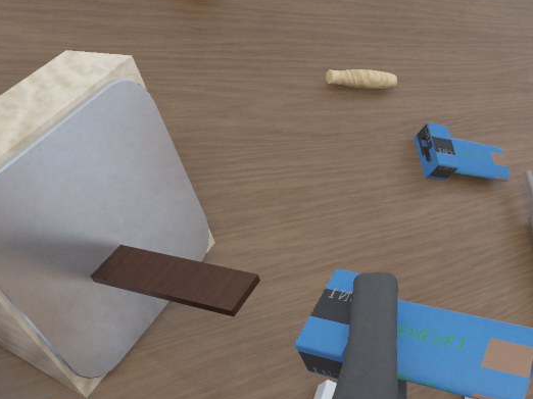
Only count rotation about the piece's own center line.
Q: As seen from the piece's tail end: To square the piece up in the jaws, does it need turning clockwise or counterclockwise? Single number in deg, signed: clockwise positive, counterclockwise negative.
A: 5
